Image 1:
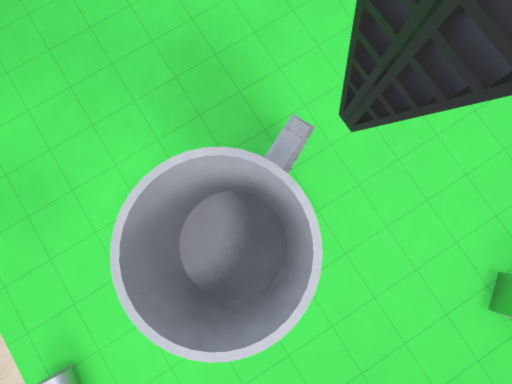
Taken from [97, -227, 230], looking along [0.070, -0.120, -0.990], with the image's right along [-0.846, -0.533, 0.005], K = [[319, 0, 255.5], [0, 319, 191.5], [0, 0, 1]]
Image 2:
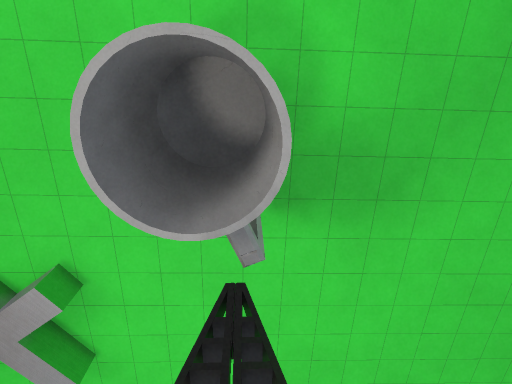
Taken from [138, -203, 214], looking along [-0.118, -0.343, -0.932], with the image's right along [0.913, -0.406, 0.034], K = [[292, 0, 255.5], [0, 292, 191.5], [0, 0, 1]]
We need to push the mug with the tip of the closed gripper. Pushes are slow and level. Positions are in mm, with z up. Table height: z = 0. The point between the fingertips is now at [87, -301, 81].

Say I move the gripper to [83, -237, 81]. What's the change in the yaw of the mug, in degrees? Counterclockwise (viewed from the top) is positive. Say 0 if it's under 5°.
-13
